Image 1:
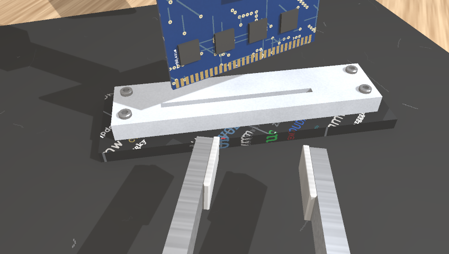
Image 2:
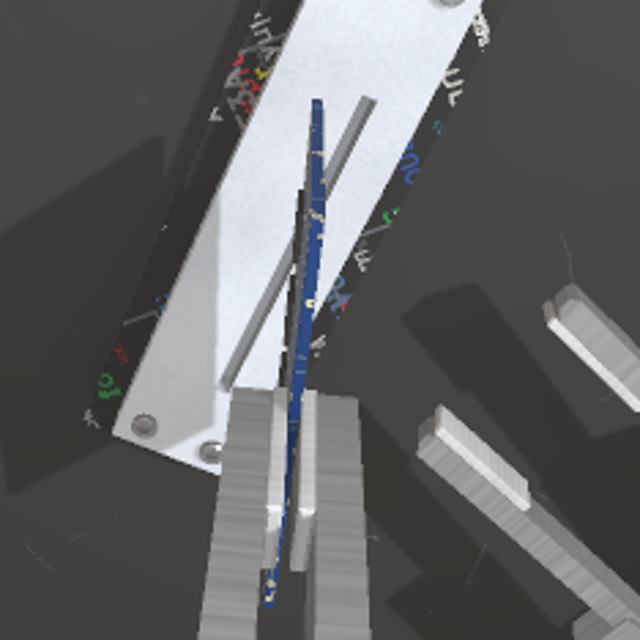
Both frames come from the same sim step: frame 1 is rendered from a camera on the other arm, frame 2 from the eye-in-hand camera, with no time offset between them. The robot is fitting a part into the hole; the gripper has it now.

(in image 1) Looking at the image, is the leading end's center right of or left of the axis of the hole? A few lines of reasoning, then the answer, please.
Leading end at (247, 63), hole at (237, 97)
Gap along the axis ≈ 17.0 mm
Pushed straight in, it lands at (245, 97)
Its miss has a component of 8.0 px right
Scale that way ≈ 2.34 px/mm
Offset = 8.0 / 2.34 = 3.4 mm
=> Right

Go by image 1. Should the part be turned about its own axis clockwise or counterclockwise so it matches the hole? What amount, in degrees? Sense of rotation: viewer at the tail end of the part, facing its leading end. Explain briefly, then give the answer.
Across its leading end, its midline runs from (175, 88) to (310, 41)
Matched to the hole, that would run from (169, 73) to (322, 54)
So it's rolled about 19° counterclockwise
=> 19° clockwise

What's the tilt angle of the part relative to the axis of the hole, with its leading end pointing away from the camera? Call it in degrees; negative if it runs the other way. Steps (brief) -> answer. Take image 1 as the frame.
If it were straight, the part would be seen about 57° from end-on
It's seen about 56° from end-on
Its tail end leans 57 - 56 = 1° towards the camera, so its leading end points away from the camera
=> 1

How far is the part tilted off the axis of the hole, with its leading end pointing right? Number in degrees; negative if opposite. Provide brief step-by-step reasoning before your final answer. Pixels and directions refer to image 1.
Leading end at (247, 63)
20 mm back along its center line: (247, 17)
If it were straight, that would be at (249, 16)
The difference has a component of 1.8 px left
At about 2.77 px/mm, that's 1.8 / 2.77 = 0.6 mm
Its tail end leans asin(0.6 / 20) = 2° that way, so its leading end points right
=> 2
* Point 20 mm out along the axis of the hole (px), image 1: (238, 57)
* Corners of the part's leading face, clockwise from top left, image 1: (174, 87), (309, 40), (311, 42), (175, 89)
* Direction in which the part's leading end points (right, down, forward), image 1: [0.04, 0.72, 0.69]
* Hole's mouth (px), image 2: (290, 256)
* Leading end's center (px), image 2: (298, 285)
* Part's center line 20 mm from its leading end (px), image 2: (294, 354)
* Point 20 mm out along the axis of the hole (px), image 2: (287, 310)
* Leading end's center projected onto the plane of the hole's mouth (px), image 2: (299, 241)

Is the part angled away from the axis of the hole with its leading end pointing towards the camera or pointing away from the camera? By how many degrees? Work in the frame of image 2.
2° towards

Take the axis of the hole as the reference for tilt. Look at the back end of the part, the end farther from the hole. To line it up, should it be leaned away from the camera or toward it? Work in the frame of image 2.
Toward it
